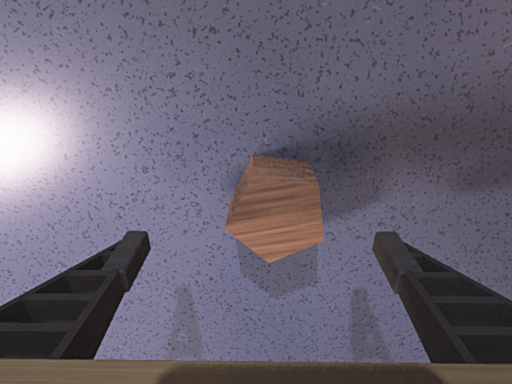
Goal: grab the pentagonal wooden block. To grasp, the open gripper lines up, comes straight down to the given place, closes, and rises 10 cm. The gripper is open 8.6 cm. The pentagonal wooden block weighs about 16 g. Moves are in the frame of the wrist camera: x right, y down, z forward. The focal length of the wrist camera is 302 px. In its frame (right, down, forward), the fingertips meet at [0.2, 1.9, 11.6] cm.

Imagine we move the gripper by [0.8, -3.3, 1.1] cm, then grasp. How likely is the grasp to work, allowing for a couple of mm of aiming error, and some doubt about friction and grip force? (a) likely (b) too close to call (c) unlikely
b

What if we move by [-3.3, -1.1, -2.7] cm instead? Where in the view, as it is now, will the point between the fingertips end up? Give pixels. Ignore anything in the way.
[149, 218]

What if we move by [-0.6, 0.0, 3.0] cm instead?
[246, 231]

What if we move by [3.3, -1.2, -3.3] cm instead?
[380, 217]

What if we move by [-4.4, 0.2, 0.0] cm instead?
[145, 245]

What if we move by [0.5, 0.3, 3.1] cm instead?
[269, 235]

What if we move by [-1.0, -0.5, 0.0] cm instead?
[235, 227]
